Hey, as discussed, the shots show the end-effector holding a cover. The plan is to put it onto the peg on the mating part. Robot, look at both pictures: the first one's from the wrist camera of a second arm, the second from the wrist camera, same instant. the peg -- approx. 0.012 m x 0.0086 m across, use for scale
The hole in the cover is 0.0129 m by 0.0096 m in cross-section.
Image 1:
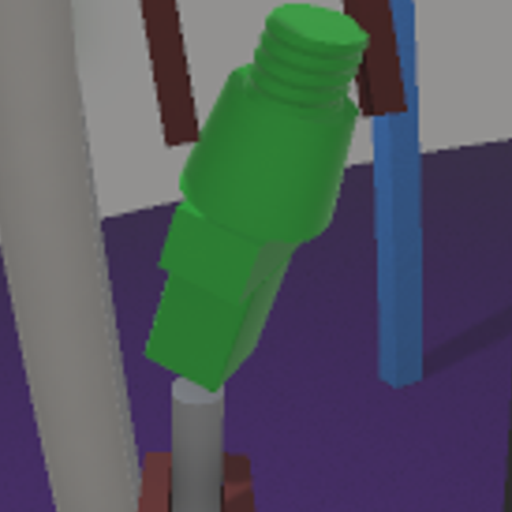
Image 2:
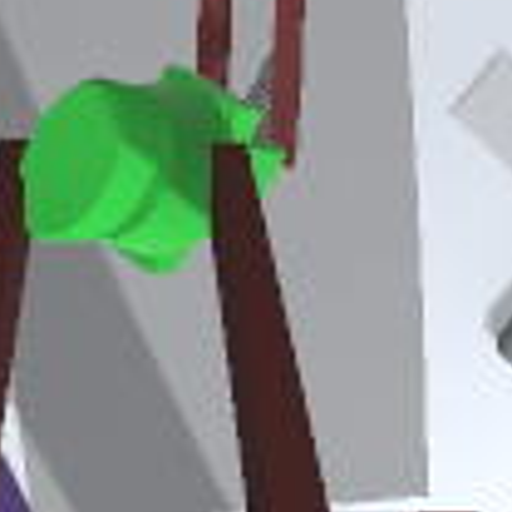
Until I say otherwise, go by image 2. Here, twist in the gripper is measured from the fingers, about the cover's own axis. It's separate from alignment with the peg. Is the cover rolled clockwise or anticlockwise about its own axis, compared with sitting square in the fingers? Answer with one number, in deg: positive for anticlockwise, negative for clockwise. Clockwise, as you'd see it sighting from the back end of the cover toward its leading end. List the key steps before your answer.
Across its leading end, its midline runs from [207, 220] to [255, 131]
Square in the fingers, that would run from [230, 227] to [231, 125]
So it's rolled about 30° clockwise
=> -30
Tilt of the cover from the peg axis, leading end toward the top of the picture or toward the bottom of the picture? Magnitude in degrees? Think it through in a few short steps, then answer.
Leading end at [231, 176]
50 mm back along its center line: [93, 162]
If it were straight, that would be at [188, 270]
The difference has a component of 97.4 px toward the top of the picture
At about 7.88 px/mm, that's 97.4 / 7.88 = 12.4 mm
Its back end leans asin(12.4 / 50) = 14° that way, so its leading end points toward the bottom of the picture
=> 14° down
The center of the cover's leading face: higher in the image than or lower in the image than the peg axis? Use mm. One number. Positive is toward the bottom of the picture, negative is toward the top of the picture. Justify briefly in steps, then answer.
Leading end at [231, 176], peg at [237, 186]
Gap along the axis ≈ 8.3 mm
Pushed straight on, it lands at [236, 164]
Its miss has a component of 21.7 px toward the top of the picture
Scale that way ≈ 5.83 px/mm
Offset = 21.7 / 5.83 = 3.7 mm
=> -3.7
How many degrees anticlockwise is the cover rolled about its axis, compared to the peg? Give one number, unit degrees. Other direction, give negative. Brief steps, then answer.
Across its leading end, its midline runs from [207, 220] to [255, 131]
Matched to the peg, that would run from [225, 226] to [236, 125]
So it's rolled about 24° clockwise
=> -24
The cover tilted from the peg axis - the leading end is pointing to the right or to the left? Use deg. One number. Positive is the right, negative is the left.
15
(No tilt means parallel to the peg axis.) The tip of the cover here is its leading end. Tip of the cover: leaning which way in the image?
Right
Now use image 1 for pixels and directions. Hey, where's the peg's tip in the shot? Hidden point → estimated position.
[198, 389]
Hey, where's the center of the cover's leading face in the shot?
[200, 351]
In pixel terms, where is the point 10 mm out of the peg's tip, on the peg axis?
[198, 333]
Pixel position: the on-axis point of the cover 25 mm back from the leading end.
[248, 220]
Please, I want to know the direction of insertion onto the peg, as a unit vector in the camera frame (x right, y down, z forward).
[-0.03, 0.86, 0.52]
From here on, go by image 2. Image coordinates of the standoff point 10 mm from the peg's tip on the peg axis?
[231, 201]
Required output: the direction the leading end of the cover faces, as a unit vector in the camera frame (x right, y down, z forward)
[0.40, 0.02, 0.92]
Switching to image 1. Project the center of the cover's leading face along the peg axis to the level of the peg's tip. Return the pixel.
[199, 398]
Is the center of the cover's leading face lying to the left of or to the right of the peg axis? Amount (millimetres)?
0.3 mm right
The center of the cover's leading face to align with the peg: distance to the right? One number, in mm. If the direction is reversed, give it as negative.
-0.3
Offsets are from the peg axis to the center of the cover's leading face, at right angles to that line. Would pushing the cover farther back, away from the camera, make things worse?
No
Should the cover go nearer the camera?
No
